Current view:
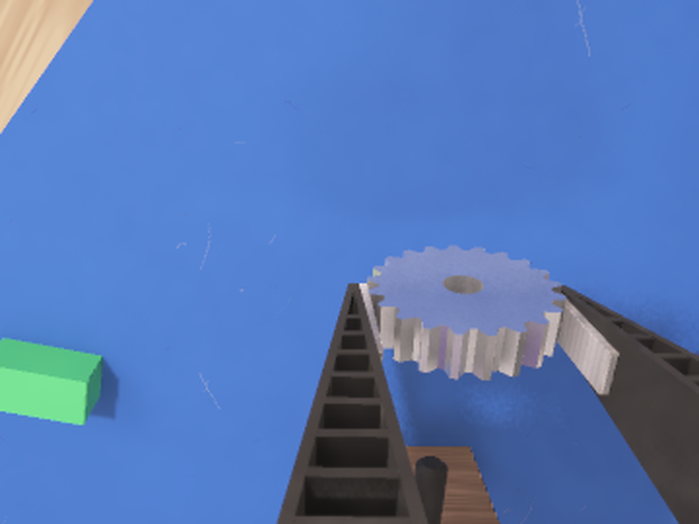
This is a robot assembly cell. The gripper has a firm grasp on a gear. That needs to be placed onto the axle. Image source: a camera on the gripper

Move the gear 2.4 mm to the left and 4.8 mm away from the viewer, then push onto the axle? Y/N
No. Swing the gear's tail end 5° away from the viewer, pivoting on its leading end. Then make that move, and push it straight on.
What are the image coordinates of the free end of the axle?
[432, 462]
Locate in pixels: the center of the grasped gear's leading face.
[458, 324]
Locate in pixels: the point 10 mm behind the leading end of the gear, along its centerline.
[462, 291]
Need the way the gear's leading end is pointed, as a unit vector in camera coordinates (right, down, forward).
[0.04, 0.88, 0.48]
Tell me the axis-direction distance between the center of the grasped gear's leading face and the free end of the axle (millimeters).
50.2
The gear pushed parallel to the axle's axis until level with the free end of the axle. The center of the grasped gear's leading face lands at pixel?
[439, 474]
